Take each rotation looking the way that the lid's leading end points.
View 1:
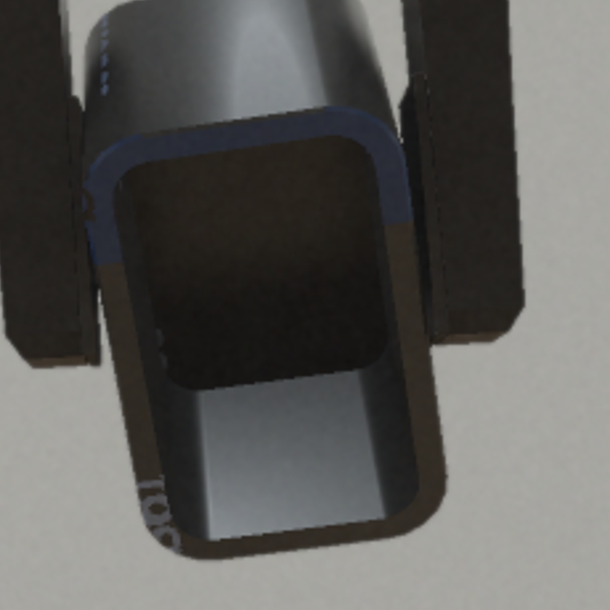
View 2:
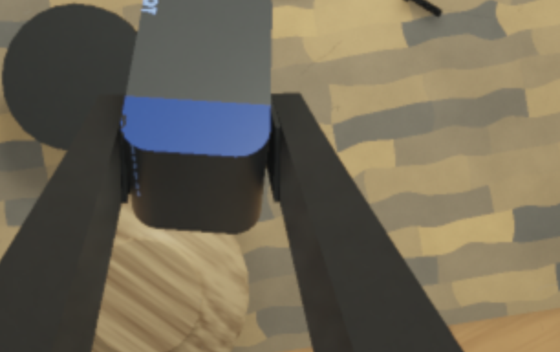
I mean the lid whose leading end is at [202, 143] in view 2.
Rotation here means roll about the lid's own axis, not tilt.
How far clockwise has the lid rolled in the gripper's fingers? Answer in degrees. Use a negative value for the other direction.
5
